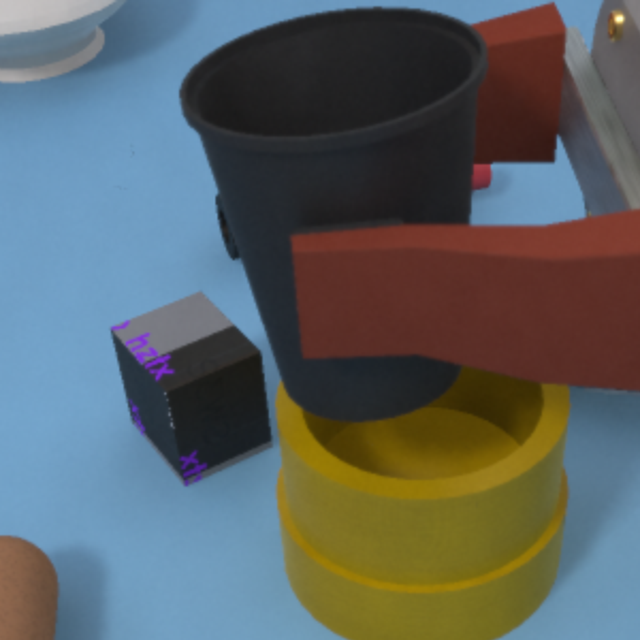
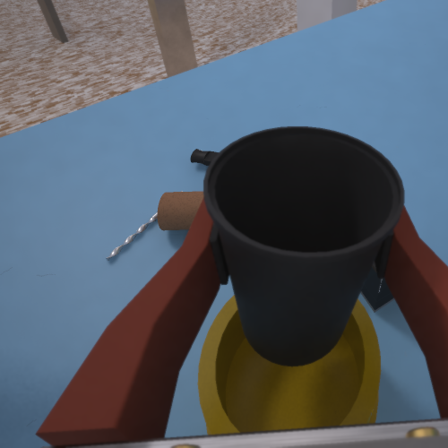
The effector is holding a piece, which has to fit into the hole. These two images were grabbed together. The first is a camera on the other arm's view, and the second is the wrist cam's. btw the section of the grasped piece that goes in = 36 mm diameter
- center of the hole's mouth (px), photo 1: (421, 396)
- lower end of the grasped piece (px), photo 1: (372, 366)
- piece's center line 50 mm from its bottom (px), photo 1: (338, 116)
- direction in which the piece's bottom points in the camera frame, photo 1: [0.13, 0.68, 0.72]
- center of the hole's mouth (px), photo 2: (291, 350)
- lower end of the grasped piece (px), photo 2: (294, 308)
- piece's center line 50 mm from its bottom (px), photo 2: (304, 198)
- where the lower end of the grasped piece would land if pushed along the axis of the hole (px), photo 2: (295, 319)
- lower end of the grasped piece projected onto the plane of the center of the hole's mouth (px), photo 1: (373, 397)
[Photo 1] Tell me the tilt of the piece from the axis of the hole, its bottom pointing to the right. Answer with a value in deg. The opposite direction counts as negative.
5.0
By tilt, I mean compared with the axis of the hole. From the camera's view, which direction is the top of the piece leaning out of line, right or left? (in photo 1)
Left
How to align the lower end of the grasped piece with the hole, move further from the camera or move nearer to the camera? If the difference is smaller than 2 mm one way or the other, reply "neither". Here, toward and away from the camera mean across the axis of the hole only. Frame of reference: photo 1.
neither
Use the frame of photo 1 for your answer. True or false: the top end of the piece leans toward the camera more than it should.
False
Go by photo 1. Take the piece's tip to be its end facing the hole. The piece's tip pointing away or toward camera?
toward
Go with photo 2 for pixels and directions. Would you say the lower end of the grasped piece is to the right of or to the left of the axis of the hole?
right
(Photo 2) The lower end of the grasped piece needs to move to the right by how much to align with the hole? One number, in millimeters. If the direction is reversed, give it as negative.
-2
